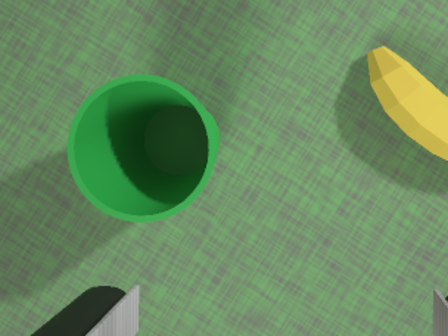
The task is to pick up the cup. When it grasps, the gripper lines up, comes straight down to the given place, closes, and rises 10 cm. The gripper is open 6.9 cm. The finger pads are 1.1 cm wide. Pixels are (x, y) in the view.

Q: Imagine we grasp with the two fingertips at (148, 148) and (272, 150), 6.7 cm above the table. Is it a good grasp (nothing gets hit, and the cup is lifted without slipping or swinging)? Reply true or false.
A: true
